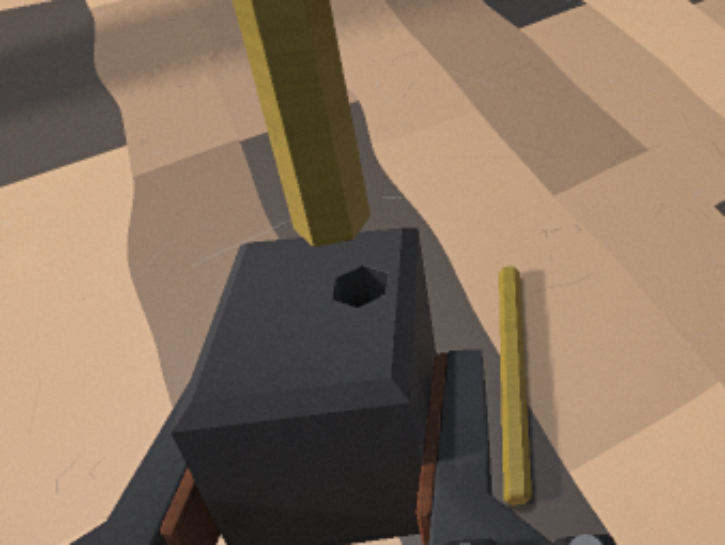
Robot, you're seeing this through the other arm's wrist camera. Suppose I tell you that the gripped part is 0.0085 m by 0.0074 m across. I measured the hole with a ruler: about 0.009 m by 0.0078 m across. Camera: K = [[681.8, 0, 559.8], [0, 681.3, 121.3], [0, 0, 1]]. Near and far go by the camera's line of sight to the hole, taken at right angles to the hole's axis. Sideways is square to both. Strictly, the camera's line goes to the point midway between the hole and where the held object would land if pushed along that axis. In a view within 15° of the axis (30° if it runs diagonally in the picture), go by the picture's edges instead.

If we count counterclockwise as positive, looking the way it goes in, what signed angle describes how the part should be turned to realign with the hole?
21.3°
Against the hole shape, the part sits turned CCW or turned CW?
CW
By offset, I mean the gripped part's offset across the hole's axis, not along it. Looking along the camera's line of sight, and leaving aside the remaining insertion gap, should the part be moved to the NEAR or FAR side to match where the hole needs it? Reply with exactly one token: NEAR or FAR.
FAR
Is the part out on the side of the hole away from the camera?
No
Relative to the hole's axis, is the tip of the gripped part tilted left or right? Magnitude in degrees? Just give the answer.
0.0°
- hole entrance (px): (360, 285)
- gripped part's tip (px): (333, 226)
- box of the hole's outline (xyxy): [333, 266, 387, 306]
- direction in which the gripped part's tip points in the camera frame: [0.00, 0.85, 0.53]
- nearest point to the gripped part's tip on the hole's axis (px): (332, 154)
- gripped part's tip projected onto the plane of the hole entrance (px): (365, 366)
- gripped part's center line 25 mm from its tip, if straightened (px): (288, 28)
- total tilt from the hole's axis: 0.0°
